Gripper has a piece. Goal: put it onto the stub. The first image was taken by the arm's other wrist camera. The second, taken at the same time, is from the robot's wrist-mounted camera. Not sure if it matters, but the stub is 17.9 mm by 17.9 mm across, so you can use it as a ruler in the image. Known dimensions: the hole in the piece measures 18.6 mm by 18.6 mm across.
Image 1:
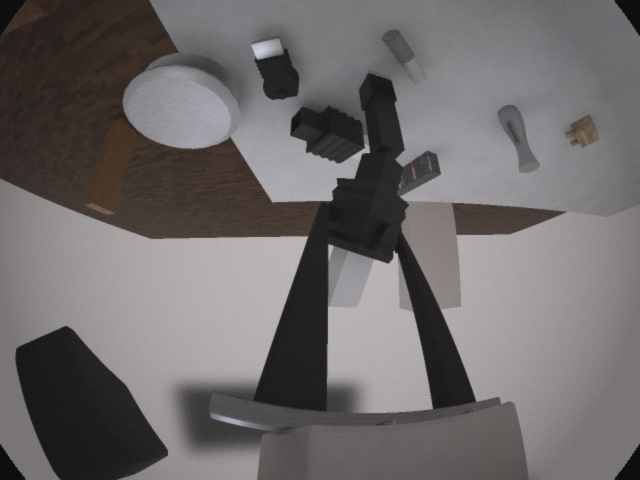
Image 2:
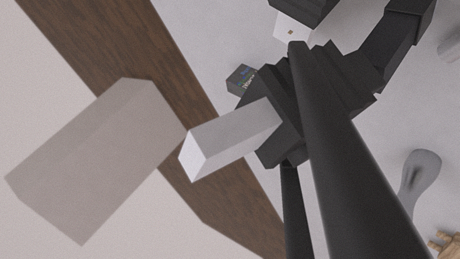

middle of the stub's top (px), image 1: (387, 153)
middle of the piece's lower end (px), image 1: (383, 160)
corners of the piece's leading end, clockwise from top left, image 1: (361, 153), (388, 152), (404, 168), (378, 167)
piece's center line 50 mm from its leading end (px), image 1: (362, 229)
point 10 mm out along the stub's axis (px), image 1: (389, 166)
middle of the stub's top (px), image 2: (365, 77)
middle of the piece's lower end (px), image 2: (359, 77)
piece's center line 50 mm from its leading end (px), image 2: (288, 112)
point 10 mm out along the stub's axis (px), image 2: (357, 88)
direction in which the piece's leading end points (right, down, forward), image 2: [0.82, -0.38, 0.44]
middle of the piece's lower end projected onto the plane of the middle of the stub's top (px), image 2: (364, 71)
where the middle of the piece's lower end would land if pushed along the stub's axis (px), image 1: (382, 153)
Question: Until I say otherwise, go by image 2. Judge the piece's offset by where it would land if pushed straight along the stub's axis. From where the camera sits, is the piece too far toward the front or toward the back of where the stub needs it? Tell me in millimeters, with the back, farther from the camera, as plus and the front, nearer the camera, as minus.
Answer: -3 mm
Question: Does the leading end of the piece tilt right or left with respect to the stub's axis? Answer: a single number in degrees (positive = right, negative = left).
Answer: 19.7
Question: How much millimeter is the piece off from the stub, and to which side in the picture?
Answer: 2 mm to the left
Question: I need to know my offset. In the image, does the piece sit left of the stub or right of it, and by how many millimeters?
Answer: Left of it, 2 mm
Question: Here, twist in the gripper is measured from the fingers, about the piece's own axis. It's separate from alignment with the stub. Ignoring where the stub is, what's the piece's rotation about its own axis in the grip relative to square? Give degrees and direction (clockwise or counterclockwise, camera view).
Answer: 30.4° clockwise
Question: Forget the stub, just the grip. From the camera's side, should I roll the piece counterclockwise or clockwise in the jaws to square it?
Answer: counterclockwise
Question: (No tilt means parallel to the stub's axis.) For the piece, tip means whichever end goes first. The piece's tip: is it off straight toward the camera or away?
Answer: Away, by 9.2°.
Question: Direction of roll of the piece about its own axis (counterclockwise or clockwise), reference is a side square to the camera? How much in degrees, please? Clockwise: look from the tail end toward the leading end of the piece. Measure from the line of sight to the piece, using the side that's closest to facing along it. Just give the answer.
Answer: counterclockwise, 13.8°
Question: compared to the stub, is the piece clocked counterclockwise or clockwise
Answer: clockwise
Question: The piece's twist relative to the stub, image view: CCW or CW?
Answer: CW
